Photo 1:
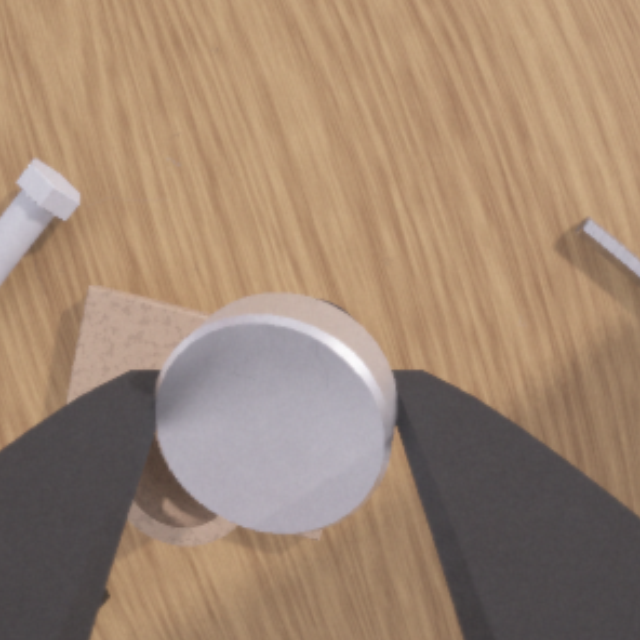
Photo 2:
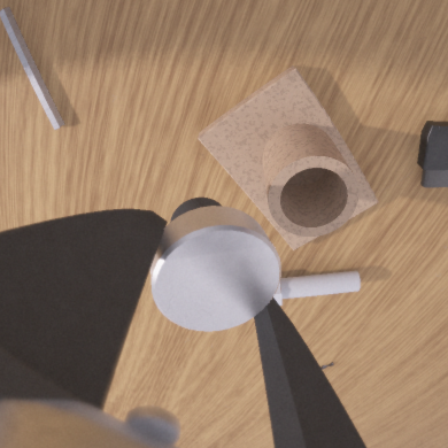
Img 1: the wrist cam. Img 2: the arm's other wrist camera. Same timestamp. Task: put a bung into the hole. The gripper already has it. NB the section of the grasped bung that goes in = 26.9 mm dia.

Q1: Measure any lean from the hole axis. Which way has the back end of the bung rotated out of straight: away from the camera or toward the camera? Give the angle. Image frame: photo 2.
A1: Toward the camera, 4.9°

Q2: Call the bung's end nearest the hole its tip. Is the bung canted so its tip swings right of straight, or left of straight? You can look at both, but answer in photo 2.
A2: Left

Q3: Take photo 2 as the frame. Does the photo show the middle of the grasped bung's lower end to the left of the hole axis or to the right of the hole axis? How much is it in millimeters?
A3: Left, 44.9 mm

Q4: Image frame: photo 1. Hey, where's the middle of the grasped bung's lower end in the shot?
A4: (312, 350)

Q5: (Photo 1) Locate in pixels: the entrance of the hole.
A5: (178, 473)

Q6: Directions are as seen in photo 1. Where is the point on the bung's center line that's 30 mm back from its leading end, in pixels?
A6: (277, 414)

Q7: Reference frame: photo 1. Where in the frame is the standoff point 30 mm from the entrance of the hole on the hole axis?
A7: (138, 518)

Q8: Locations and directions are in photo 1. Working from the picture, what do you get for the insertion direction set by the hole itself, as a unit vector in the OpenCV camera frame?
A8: [0.12, -0.10, 0.99]

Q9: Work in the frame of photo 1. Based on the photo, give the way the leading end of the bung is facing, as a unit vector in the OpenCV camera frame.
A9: [0.24, -0.33, 0.91]

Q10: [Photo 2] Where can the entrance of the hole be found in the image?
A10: (314, 199)

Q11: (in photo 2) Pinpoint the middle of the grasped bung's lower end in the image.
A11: (199, 224)

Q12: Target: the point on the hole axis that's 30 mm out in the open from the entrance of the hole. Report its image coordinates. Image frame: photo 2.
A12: (330, 246)

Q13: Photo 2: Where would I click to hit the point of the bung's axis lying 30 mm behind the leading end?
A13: (214, 270)

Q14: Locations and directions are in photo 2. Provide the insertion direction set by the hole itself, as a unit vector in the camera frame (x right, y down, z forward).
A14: [0.07, -0.61, 0.79]

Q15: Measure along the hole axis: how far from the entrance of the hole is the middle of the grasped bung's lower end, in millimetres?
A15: 12.5 mm

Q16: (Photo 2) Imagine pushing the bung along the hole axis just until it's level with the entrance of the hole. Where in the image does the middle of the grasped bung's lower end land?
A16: (202, 206)

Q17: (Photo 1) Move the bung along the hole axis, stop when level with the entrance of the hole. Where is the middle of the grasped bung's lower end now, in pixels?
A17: (315, 344)

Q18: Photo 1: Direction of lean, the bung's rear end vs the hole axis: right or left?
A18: Left

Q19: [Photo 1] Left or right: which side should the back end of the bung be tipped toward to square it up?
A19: Right
